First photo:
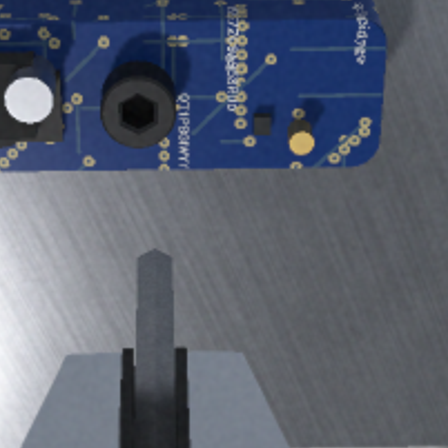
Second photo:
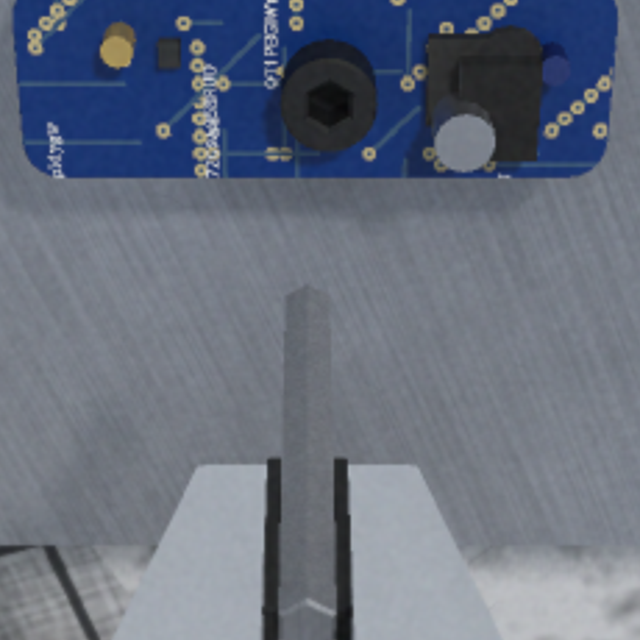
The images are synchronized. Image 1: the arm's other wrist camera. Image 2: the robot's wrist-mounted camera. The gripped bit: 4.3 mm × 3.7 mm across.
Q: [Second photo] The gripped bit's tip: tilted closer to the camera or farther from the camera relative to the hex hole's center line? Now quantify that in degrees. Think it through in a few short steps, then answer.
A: If it were straight, the gripped bit would be seen about 26° from end-on
It's seen about 26° from end-on
Its back end leans 26 - 26 = 0°
Answer: 0°

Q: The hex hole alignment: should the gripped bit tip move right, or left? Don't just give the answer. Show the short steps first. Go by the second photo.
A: Tip at [307, 305], hex hole at [329, 107]
Gap along the axis ≈ 43.8 mm
Pushed straight in, it lands at [307, 115]
Its miss has a component of 21.6 px left
Scale that way ≈ 9.71 px/mm
Offset = 21.6 / 9.71 = 2.2 mm
Answer: right

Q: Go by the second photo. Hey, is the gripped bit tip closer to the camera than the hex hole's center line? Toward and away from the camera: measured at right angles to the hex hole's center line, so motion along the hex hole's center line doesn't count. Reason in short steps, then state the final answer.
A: The second photo: tip at [307, 305], hex hole at [329, 107]
The first photo: tip at [155, 264], hex hole at [138, 114]
Let g be the gap along the axis, d the offset away from the second photo's camera, and s the offset to the right in the second photo
s ≈ -2.2 mm
In the second photo it looks 16.2 mm out along the axis: 0.35 g + 0.94 d + 0.01 s = 16.2
In the first photo it looks 15.8 mm out along the axis: 0.38 g - 0.92 d + 0.05 s = 15.8
Solving: g = 44.0 mm, d = 0.9 mm
Answer: no

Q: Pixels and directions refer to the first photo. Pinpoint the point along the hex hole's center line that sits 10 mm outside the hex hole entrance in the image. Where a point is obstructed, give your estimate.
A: [137, 144]

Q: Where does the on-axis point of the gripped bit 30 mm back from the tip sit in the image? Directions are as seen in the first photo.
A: [155, 420]

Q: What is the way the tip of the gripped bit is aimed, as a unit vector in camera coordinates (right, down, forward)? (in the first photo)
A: [0.00, -0.56, 0.83]

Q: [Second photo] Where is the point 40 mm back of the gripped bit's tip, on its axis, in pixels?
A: [307, 575]

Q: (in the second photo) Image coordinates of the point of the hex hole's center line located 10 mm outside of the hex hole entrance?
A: [330, 144]

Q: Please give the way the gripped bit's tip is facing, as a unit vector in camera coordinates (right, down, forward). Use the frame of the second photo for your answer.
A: [0.00, -0.56, 0.83]

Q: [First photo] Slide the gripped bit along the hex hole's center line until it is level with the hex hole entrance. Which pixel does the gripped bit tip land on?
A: [155, 107]
